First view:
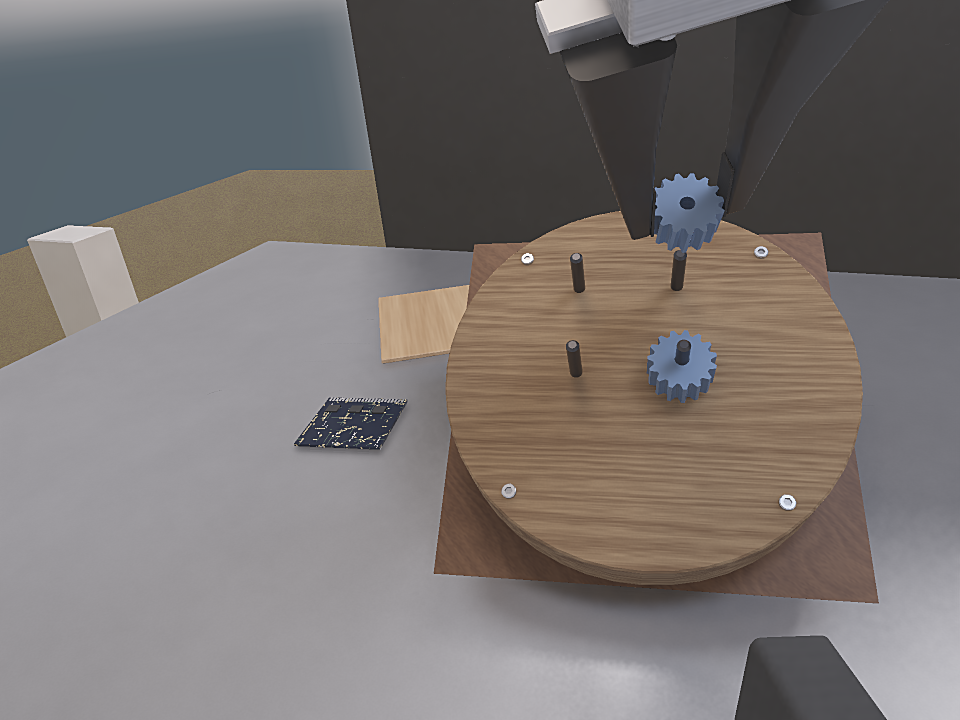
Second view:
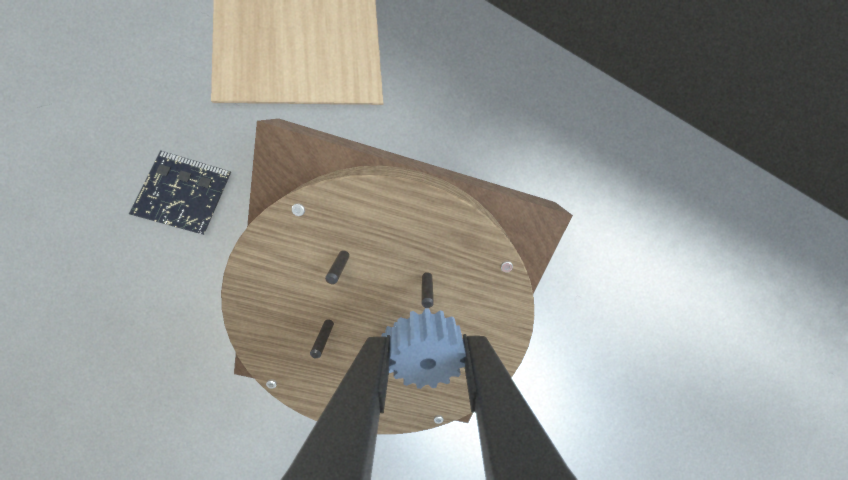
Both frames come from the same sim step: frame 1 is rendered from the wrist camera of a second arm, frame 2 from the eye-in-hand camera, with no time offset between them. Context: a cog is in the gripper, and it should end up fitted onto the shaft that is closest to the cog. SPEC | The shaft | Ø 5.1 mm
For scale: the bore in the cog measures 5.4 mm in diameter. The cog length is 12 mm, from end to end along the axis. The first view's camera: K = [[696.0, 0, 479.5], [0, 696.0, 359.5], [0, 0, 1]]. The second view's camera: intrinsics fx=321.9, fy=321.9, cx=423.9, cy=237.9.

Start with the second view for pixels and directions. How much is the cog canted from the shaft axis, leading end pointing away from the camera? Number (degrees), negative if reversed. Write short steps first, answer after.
Leading end at (425, 335)
10 mm back along its center line: (427, 358)
If it were straight, that would be at (425, 355)
The difference has a component of 2.9 px farther from the camera
At about 2.36 px/mm, that's 2.9 / 2.36 = 1.2 mm
Its rear end leans asin(1.2 / 10) = 7° that way, so its leading end points closer to the camera
So: -7

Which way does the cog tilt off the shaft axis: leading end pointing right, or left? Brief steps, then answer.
Leading end at (425, 335)
10 mm back along its center line: (427, 358)
If it were straight, that would be at (425, 355)
The difference has a component of 1.9 px right
At about 3.03 px/mm, that's 1.9 / 3.03 = 0.6 mm
Its rear end leans asin(0.6 / 10) = 3° that way, so its leading end points left
So: Left
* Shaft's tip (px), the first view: (680, 253)
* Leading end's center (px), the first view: (681, 222)
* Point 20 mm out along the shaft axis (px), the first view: (684, 220)
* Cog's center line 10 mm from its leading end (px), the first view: (686, 206)
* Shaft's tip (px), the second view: (427, 304)
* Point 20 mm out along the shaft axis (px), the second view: (428, 336)
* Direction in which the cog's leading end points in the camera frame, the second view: [-0.06, -0.49, 0.87]
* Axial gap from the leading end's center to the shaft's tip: 19.4 mm
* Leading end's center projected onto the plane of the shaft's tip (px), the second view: (425, 304)
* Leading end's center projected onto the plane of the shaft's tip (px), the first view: (678, 254)

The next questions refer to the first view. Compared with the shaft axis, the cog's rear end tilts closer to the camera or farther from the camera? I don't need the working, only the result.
Closer

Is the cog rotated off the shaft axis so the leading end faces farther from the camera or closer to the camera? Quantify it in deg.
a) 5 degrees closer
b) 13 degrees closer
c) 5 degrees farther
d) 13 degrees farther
c

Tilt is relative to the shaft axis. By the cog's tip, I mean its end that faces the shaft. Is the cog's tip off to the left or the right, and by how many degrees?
The left, 6°

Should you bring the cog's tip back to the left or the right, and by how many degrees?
The right, 6°
